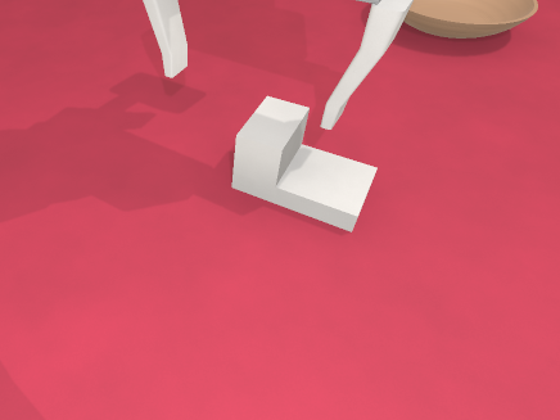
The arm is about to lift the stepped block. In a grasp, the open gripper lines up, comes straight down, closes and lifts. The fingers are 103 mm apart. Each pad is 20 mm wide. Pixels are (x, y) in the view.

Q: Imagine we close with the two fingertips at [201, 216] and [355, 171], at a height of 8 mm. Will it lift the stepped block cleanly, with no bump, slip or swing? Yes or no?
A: No
